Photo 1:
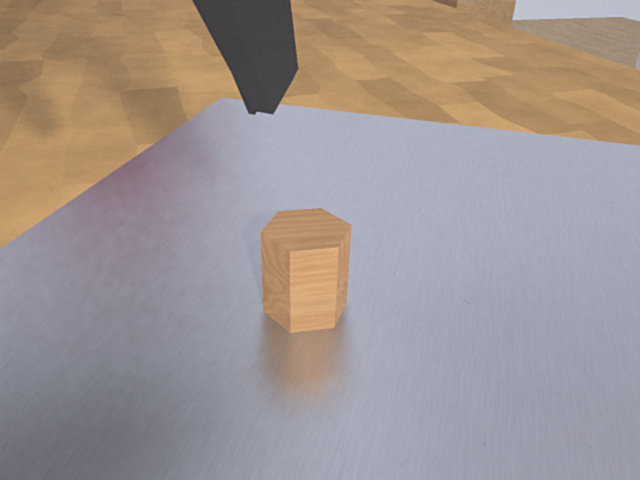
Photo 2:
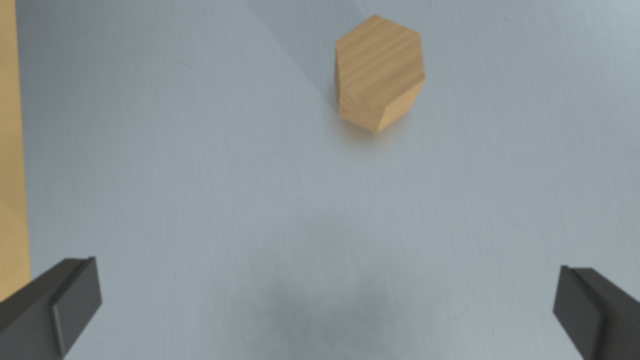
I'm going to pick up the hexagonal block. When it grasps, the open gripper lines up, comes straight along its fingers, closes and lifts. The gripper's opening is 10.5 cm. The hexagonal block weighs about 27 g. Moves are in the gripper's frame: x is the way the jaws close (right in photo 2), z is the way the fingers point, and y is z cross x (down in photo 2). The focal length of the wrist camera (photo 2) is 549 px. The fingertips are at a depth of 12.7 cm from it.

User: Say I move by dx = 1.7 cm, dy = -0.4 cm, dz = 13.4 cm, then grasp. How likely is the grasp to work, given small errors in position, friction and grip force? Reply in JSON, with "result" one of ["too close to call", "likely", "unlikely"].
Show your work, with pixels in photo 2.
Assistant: Open fingertips: (251, 119) and (482, 123)
Their height above the table: 1.6 cm
Way in: clear.
The fingers overlap it by 1.2 cm from their tips.
They meet a corner or a slope.
That's too steep for friction to hold.
Answer: {"result": "unlikely"}
